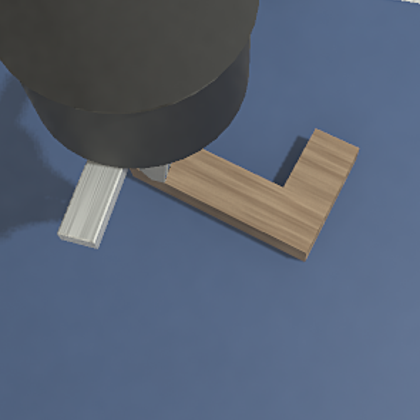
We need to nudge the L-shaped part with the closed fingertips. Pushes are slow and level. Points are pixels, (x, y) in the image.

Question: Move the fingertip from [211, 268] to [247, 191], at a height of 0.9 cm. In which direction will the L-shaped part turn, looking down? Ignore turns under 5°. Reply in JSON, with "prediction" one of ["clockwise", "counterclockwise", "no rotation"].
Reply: {"prediction": "no rotation"}
